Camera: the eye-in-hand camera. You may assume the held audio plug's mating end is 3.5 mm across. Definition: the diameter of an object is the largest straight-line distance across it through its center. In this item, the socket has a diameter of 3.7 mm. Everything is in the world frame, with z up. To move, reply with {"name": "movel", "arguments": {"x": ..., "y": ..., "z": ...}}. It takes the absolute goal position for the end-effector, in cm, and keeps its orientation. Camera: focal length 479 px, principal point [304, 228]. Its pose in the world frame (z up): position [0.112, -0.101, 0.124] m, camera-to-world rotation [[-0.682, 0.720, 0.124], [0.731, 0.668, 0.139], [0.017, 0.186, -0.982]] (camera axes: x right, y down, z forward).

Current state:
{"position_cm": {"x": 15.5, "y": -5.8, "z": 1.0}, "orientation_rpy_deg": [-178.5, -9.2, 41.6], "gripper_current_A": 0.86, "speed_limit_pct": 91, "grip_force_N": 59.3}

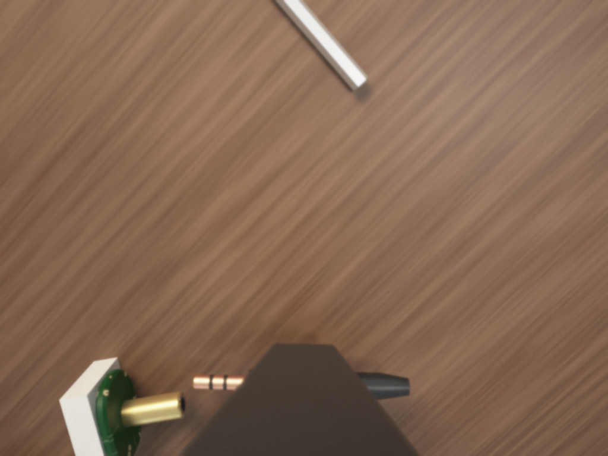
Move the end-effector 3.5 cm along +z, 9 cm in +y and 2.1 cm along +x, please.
{"name": "movel", "arguments": {"x": 17.6, "y": 3.2, "z": 4.5}}
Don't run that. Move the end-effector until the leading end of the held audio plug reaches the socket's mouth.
{"name": "movel", "arguments": {"x": 16.4, "y": -5.5, "z": 0.6}}
